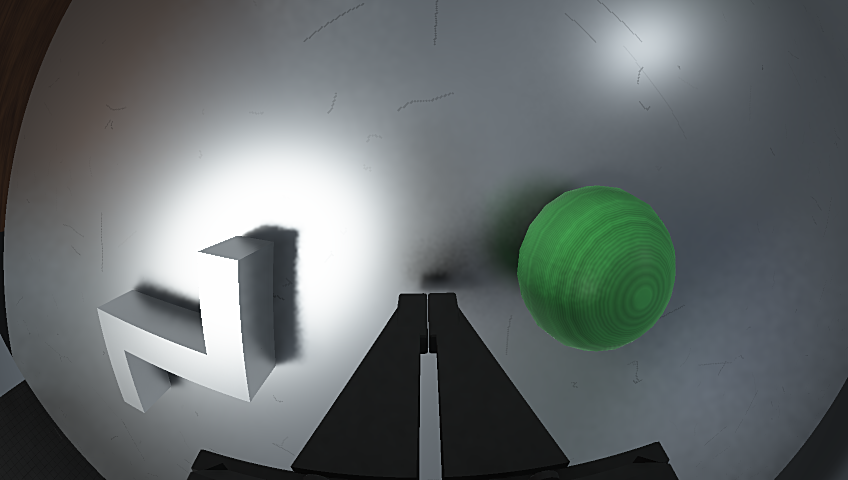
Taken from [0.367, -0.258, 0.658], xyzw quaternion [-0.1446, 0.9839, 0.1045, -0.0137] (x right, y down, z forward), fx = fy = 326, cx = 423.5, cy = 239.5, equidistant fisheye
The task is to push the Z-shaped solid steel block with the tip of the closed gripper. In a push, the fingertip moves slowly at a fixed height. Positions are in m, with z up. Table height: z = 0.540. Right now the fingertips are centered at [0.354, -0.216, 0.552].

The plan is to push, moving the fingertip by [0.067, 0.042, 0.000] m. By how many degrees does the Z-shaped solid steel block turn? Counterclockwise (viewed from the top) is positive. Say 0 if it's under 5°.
0
